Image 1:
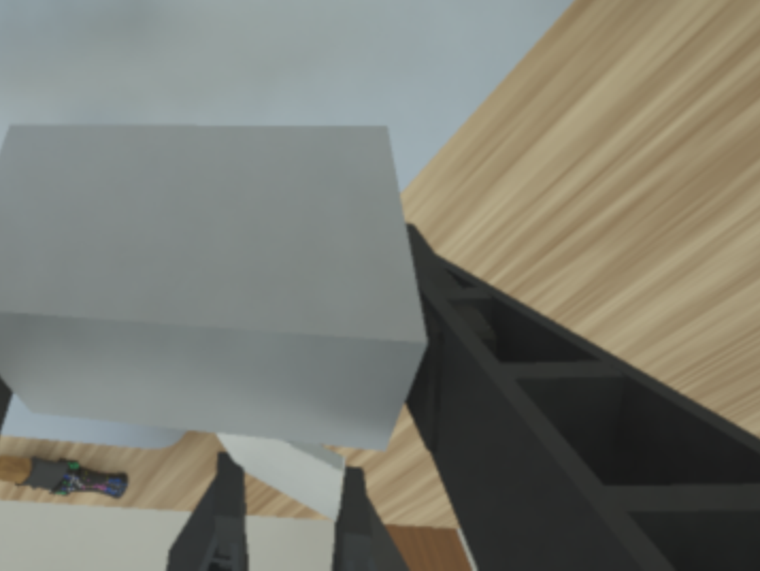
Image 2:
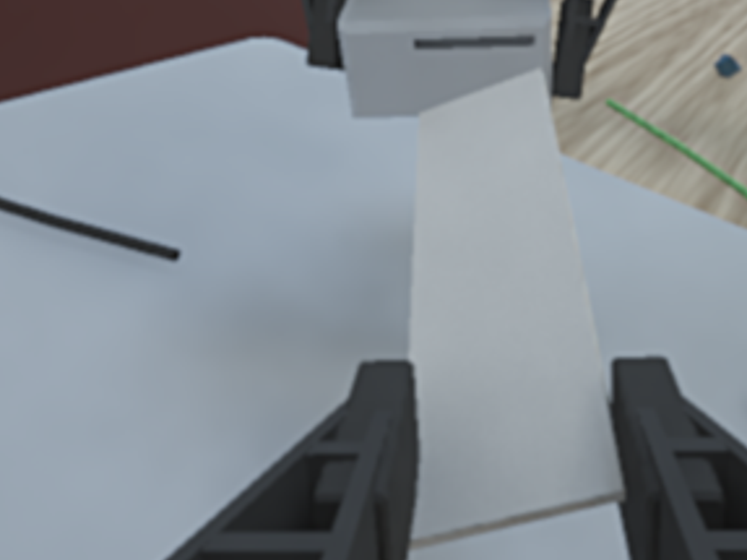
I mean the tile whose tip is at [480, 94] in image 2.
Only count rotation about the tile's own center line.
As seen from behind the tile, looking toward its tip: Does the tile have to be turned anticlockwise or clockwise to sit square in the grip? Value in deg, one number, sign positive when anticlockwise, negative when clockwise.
-20

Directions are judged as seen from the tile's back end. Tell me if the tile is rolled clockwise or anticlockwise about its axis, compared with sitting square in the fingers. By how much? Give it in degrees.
20 degrees anticlockwise

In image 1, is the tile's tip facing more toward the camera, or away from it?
toward

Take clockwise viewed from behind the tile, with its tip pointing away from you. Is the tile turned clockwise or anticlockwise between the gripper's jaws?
anticlockwise
